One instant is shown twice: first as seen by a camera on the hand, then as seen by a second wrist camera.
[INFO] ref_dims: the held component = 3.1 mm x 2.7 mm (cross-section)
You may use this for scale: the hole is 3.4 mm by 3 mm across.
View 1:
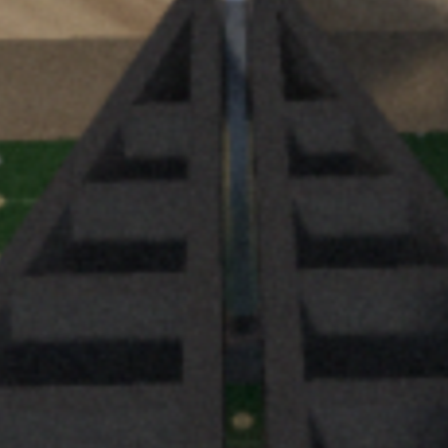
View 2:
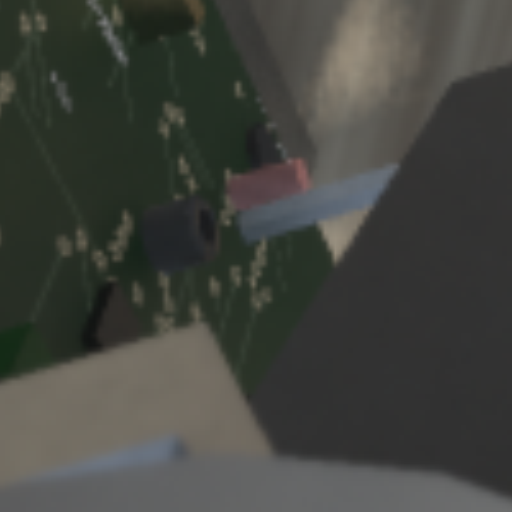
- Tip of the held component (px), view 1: (241, 307)
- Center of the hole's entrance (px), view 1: (242, 324)
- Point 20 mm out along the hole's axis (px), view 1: (237, 148)
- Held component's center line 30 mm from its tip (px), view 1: (235, 22)
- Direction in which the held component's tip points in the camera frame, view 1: [0.02, 0.92, 0.40]
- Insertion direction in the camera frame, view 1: [0.03, 0.90, 0.43]
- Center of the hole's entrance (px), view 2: (207, 226)
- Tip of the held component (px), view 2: (243, 228)
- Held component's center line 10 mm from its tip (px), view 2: (354, 193)
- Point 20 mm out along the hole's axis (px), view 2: (427, 162)
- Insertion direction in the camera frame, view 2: [-0.94, 0.30, 0.17]
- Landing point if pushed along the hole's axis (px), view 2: (203, 239)
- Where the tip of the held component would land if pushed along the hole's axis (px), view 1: (242, 337)

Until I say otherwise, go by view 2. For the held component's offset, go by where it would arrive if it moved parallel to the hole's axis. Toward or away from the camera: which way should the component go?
Away from the camera

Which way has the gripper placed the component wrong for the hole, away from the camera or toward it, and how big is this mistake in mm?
Toward the camera, 2 mm.

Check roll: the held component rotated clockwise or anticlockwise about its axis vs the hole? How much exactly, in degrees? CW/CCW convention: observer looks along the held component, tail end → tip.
Hard to tell from this view: somewhere between 30 degrees clockwise and 6 degrees anticlockwise. A closer look or another angle would help.

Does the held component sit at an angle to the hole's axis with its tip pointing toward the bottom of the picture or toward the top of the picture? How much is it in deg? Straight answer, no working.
Down, 1 degree

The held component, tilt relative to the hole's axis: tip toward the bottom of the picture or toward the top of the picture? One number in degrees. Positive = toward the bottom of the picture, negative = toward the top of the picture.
1

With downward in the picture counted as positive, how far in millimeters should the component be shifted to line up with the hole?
-1 mm

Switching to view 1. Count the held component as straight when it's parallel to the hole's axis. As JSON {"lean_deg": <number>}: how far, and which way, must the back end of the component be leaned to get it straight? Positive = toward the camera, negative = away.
{"lean_deg": 2}

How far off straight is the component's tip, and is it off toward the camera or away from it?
2°, toward the camera
